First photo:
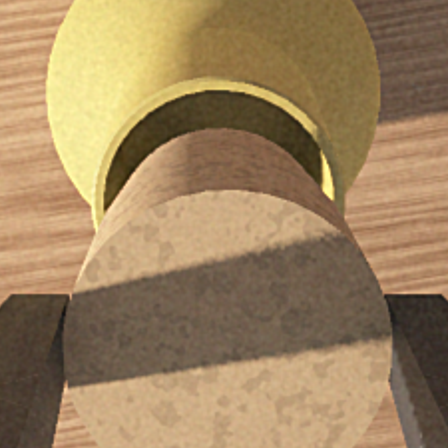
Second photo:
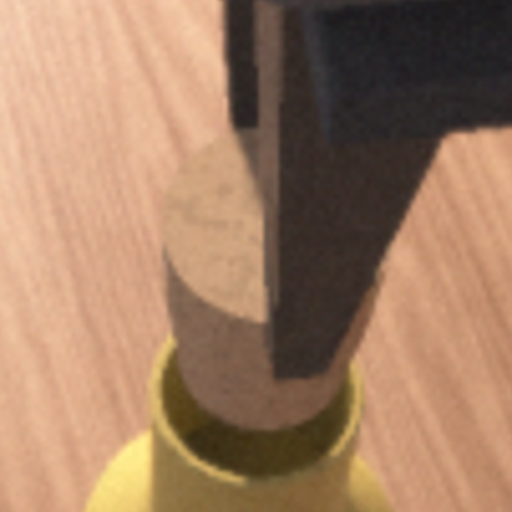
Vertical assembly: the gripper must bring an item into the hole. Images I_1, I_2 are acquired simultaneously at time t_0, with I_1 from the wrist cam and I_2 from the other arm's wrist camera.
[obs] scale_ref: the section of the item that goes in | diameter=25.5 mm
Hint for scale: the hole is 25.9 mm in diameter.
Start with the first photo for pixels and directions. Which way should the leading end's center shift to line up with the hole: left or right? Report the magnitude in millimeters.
0.0 mm
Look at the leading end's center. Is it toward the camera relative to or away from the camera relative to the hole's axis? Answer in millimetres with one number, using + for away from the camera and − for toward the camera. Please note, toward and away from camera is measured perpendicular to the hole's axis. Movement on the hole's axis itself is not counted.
-0.1
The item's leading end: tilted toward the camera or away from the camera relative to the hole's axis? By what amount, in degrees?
0 degrees
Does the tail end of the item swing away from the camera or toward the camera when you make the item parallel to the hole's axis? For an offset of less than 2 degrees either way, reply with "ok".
ok
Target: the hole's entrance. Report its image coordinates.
(218, 202)
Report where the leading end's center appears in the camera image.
(219, 228)
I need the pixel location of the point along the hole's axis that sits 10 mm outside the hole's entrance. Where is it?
(220, 232)
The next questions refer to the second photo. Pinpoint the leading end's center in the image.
(262, 355)
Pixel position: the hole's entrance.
(257, 390)
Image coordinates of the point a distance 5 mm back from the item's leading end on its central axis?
(264, 334)
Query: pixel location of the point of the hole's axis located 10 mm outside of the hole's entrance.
(261, 352)
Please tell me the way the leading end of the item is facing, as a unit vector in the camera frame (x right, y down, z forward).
[-0.01, 0.42, 0.91]
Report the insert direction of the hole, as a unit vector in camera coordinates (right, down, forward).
[0.00, 0.42, 0.91]
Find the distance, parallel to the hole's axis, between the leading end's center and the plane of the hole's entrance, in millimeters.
9.2 mm
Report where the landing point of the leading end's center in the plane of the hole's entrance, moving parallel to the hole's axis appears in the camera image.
(258, 390)
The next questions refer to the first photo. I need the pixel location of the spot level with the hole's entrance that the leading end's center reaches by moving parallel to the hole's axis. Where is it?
(218, 201)
